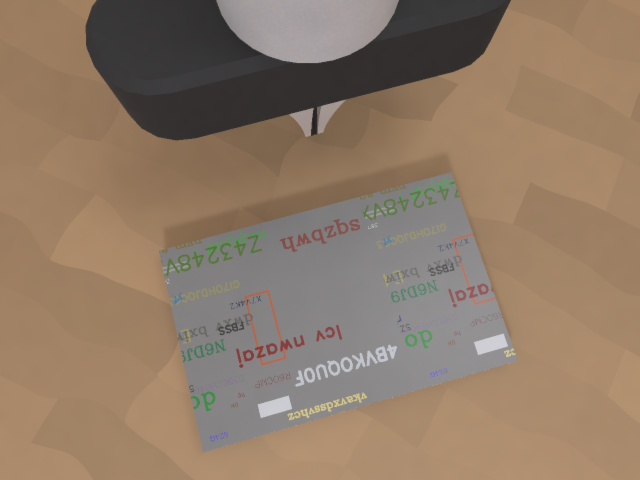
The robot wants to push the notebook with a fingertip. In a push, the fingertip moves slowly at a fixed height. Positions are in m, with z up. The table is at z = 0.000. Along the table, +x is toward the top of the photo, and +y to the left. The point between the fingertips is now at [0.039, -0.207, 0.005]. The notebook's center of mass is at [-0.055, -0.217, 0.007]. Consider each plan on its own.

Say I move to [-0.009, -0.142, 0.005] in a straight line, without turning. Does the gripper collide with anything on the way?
No

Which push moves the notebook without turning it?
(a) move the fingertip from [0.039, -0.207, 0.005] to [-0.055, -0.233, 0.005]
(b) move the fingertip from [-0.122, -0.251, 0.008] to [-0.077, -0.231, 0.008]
(b)

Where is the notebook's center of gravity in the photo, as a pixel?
[333, 306]

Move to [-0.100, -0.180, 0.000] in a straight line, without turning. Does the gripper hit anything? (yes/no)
yes

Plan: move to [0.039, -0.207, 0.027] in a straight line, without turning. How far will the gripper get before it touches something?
All the way

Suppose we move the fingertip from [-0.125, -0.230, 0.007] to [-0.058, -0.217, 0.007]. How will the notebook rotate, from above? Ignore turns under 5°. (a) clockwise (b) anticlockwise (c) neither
c

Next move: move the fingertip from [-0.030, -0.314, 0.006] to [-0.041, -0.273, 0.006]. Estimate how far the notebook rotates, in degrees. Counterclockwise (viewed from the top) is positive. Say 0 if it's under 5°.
0

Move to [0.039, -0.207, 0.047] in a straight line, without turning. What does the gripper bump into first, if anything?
Nothing

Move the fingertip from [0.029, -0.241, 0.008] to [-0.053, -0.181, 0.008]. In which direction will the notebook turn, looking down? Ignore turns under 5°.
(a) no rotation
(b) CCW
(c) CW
b

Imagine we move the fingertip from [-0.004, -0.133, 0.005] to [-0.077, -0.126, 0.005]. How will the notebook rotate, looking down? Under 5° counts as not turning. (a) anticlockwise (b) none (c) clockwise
a
